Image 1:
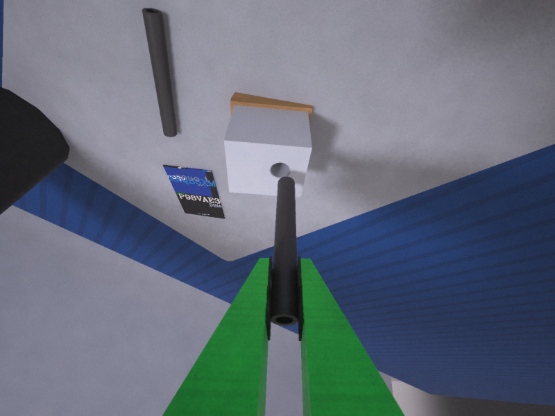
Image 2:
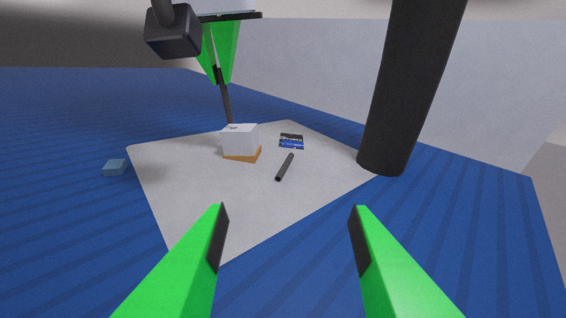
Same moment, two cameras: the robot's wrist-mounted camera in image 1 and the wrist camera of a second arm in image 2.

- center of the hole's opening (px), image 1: (280, 170)
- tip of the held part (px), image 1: (286, 183)
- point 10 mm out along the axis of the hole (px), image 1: (279, 182)
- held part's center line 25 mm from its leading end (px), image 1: (285, 214)
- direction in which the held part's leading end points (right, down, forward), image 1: [0.04, -0.68, 0.73]
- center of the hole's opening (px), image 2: (233, 127)
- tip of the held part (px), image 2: (230, 122)
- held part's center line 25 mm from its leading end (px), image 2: (227, 105)
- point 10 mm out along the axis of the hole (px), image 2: (232, 121)
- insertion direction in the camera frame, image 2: [0.06, 0.89, 0.46]
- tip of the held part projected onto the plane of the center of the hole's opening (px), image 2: (231, 127)
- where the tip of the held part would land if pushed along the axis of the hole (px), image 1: (286, 173)
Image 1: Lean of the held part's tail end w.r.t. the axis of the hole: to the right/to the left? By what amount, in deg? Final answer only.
1° left
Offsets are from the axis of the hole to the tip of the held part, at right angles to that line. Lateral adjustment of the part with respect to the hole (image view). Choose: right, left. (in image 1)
Left
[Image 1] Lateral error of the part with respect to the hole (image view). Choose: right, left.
Right
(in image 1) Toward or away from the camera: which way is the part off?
Away from the camera
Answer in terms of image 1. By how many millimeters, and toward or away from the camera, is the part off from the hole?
2.0 mm away from the camera.
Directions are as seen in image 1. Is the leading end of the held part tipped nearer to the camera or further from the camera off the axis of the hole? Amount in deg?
7° further
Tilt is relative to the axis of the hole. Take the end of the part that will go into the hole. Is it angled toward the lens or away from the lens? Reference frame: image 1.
Away from the lens
